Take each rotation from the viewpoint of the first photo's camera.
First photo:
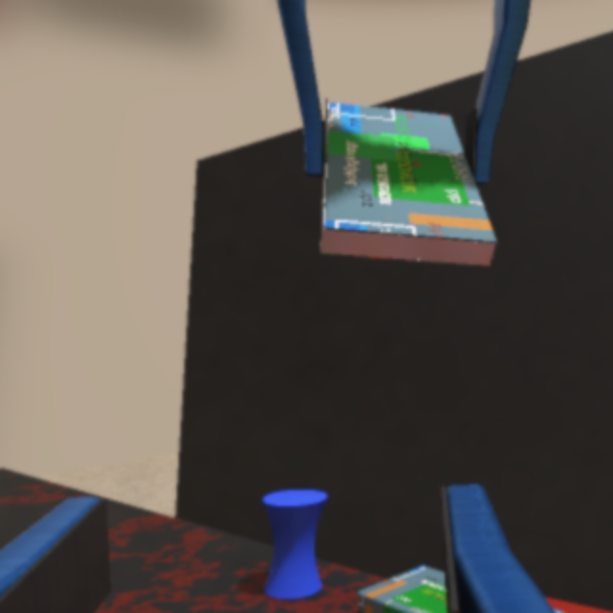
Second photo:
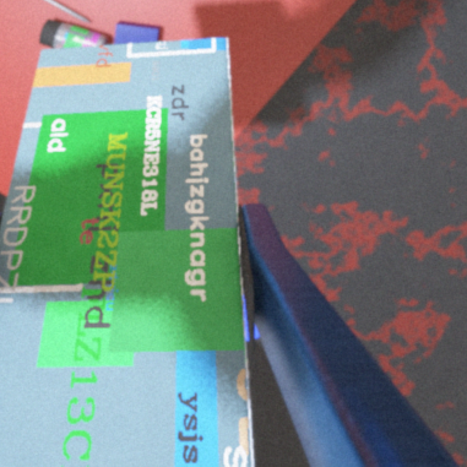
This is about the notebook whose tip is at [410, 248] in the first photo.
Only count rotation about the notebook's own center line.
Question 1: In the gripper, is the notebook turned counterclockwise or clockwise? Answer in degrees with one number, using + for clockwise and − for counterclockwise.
3
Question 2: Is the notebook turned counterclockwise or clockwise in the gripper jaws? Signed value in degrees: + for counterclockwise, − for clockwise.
-3
